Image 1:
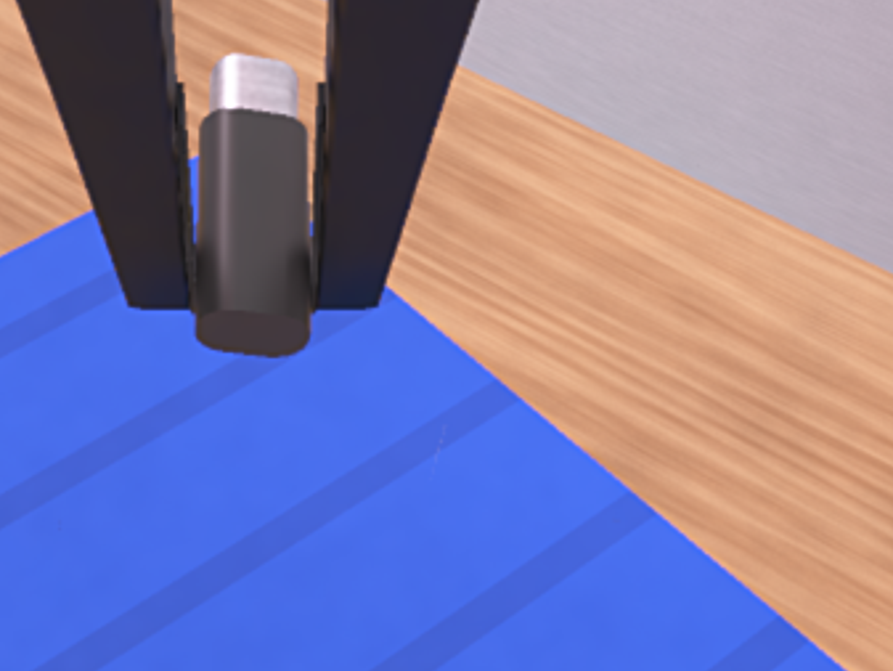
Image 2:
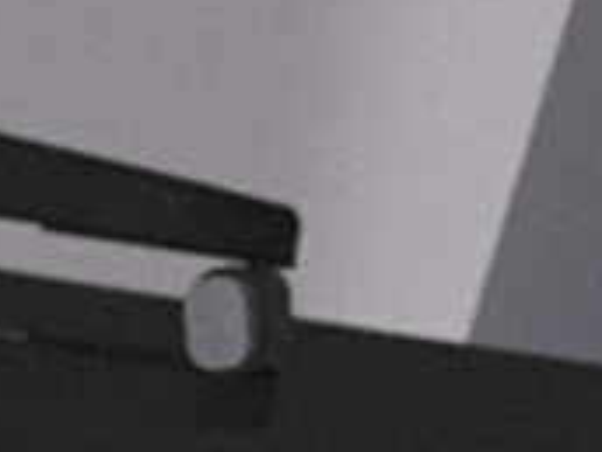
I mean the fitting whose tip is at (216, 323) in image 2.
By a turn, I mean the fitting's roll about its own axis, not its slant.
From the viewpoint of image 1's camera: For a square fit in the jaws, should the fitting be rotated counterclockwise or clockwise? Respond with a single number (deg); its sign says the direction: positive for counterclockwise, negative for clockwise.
12
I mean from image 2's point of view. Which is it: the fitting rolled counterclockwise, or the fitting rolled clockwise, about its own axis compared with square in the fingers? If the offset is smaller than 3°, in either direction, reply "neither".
Counterclockwise
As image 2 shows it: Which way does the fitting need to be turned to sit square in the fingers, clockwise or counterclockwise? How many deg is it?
Clockwise, 12°
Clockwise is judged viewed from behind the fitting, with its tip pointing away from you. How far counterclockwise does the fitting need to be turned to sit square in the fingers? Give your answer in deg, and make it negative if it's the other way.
12
